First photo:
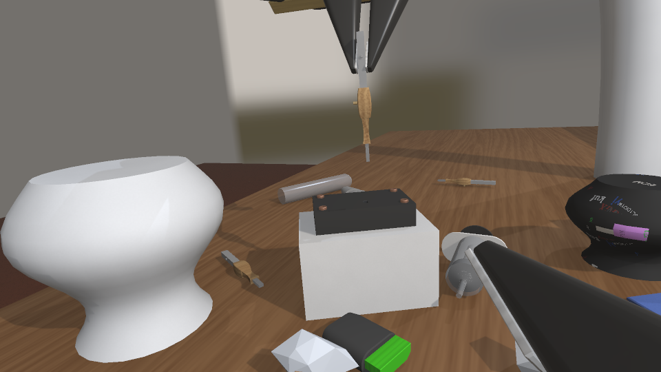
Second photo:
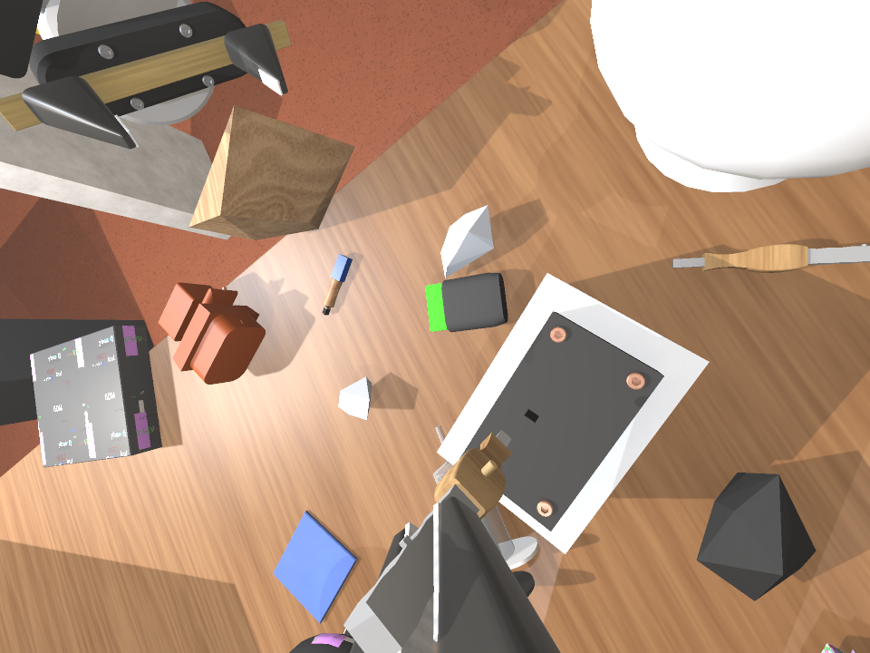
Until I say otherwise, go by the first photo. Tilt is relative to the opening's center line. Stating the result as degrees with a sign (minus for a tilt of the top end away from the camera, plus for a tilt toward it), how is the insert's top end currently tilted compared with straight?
-2°
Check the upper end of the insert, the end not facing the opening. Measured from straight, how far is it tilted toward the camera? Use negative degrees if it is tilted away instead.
-2°
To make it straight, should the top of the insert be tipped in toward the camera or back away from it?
It should be tipped 2 degrees in toward the camera.
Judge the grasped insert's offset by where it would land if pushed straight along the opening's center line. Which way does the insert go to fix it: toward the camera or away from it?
Away from the camera, 2 mm.
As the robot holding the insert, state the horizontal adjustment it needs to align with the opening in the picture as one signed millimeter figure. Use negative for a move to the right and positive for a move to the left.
+3 mm
